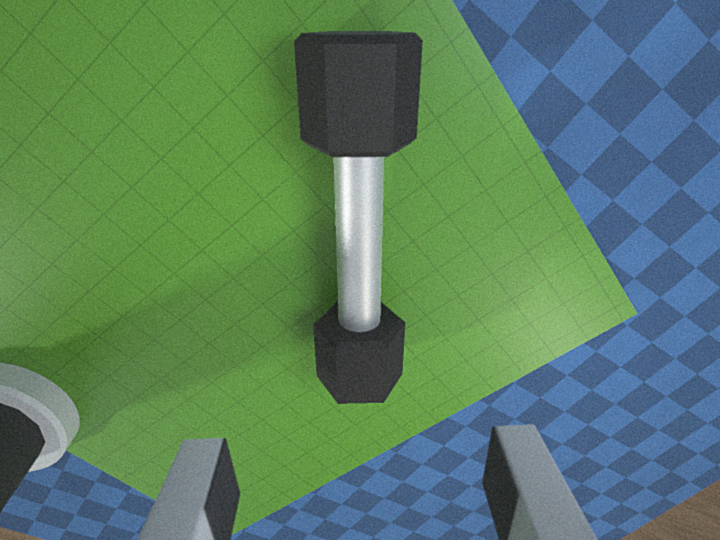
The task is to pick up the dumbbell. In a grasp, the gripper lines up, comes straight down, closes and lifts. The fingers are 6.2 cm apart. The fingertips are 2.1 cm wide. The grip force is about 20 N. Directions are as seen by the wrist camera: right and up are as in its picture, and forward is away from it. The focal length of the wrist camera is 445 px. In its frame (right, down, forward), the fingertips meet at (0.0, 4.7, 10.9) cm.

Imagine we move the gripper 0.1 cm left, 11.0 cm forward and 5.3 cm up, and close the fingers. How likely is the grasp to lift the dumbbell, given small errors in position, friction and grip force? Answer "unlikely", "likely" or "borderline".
unlikely
